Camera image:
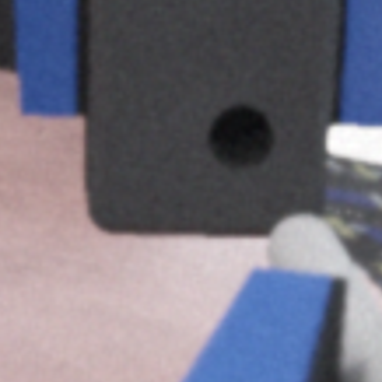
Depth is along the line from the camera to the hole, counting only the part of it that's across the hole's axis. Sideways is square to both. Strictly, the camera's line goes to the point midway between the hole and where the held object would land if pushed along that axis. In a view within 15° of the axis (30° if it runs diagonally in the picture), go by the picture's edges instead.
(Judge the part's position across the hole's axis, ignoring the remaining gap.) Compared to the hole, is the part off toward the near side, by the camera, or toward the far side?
Toward the far side, 6 mm.
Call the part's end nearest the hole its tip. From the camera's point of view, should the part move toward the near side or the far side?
Toward the near side.
